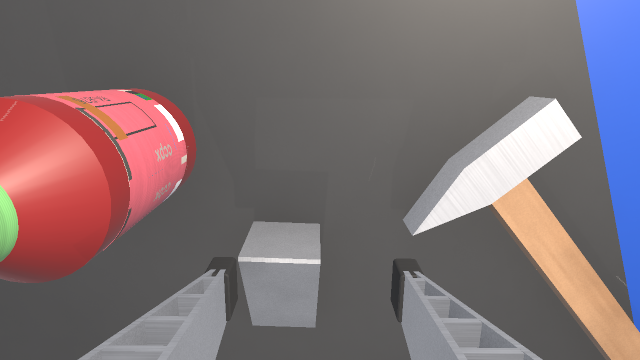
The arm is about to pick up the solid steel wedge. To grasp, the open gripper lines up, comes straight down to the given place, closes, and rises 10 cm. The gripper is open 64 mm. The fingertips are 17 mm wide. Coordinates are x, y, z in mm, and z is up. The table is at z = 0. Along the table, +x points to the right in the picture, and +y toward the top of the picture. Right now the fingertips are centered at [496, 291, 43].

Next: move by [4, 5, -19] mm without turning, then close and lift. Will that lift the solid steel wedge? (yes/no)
no

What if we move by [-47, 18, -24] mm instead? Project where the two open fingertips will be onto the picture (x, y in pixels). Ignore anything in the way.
[142, 217] and [282, 219]
